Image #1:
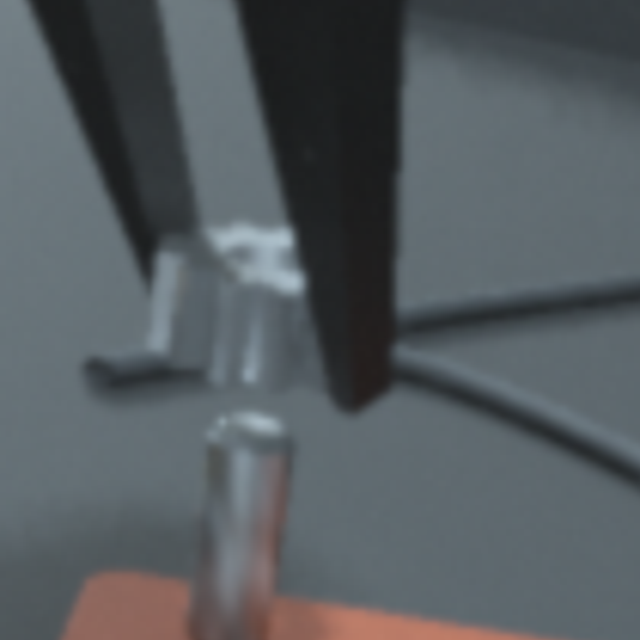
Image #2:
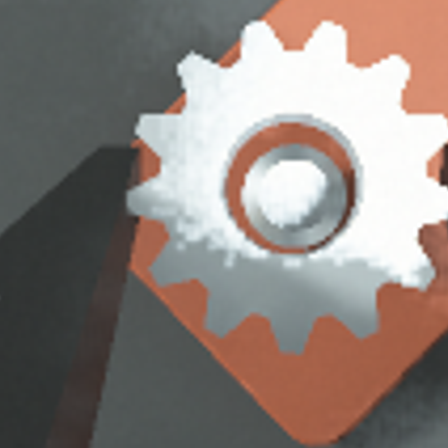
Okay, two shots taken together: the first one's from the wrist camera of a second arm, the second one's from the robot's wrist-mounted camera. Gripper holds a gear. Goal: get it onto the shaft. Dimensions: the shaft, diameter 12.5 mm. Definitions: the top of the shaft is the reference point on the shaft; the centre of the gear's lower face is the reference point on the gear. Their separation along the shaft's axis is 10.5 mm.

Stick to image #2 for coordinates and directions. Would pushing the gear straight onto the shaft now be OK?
Yes. It's lined up and straight, so guide it straight on.
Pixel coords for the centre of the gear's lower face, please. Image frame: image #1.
(264, 354)
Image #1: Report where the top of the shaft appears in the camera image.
(253, 426)
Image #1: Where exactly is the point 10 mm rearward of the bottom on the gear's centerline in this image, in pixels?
(273, 287)
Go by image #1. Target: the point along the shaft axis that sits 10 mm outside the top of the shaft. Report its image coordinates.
(262, 359)
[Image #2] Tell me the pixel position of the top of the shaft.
(295, 195)
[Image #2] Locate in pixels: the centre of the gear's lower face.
(291, 187)
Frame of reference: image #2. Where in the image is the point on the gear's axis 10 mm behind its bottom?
(292, 185)
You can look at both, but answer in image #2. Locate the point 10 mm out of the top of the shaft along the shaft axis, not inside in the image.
(296, 193)
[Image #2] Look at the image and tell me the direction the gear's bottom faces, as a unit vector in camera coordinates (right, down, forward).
[0.02, 0.13, 0.99]
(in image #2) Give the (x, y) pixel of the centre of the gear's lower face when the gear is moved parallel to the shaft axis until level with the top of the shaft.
(290, 190)
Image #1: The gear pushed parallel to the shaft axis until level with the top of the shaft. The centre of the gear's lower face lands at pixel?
(255, 424)
